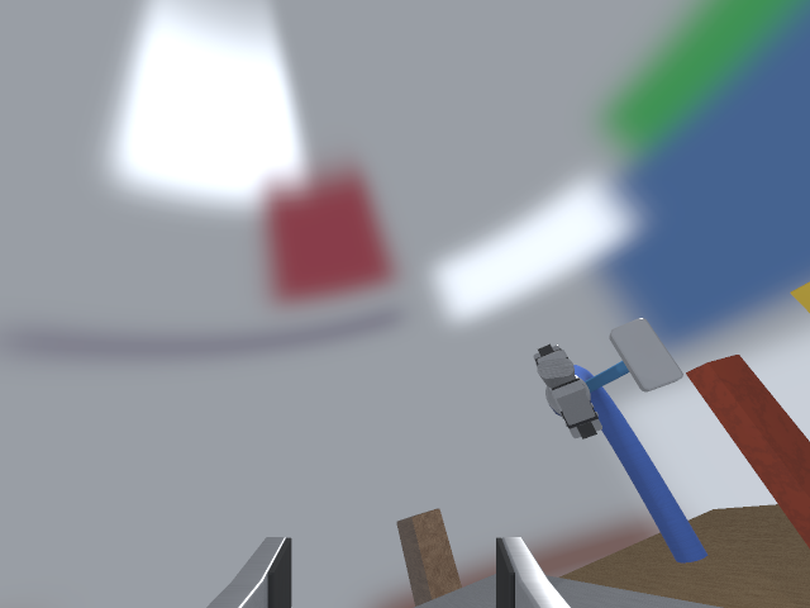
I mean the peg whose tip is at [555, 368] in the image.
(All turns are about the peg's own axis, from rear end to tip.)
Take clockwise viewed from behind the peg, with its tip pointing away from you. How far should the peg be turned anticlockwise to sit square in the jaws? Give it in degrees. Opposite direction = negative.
-14.8
